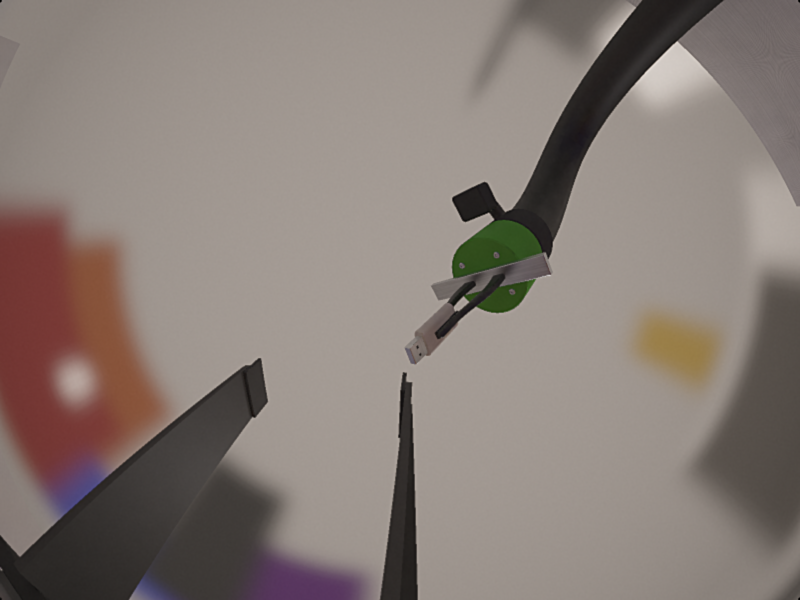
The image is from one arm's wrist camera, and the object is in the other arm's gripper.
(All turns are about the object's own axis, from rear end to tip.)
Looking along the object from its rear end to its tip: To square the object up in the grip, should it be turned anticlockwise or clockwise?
Clockwise
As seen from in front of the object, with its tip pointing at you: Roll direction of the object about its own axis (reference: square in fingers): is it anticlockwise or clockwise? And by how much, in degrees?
Clockwise, 11°
